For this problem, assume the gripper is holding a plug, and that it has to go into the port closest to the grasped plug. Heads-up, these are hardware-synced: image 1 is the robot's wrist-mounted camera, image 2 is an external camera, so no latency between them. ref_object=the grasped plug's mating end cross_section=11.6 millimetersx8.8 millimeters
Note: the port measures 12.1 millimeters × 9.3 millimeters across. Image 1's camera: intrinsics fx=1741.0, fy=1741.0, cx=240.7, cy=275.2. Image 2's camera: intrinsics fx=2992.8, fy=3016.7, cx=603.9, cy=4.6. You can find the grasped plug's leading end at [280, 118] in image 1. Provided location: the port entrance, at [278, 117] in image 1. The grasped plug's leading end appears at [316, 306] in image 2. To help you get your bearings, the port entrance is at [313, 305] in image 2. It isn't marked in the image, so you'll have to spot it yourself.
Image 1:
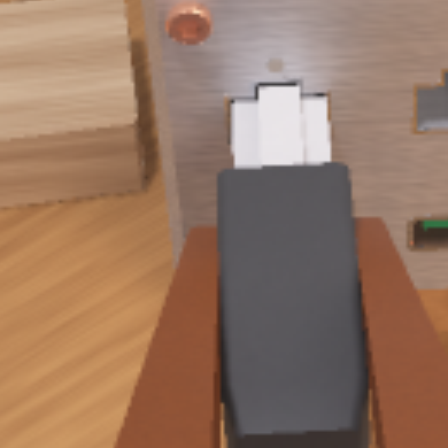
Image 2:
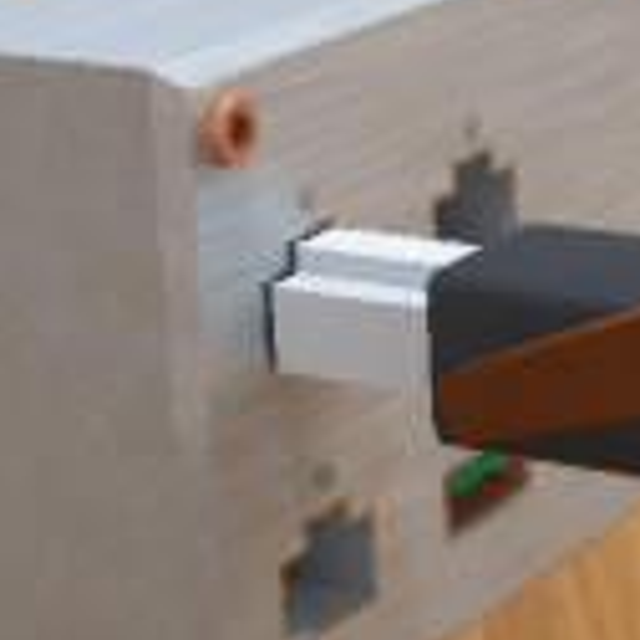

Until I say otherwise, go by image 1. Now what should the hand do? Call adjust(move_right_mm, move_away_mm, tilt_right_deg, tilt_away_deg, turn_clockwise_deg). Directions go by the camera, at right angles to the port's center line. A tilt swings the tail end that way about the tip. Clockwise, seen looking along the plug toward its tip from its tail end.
adjust(-0.2, -0.1, 0, 0, 0)
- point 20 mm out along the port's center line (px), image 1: [284, 231]
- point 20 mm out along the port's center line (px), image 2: [537, 338]
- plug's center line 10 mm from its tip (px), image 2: [425, 322]
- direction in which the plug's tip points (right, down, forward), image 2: [-0.87, -0.07, 0.49]
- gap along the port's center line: 0 mm
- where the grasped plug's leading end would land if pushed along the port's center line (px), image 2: [314, 305]
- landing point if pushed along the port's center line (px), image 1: [280, 117]
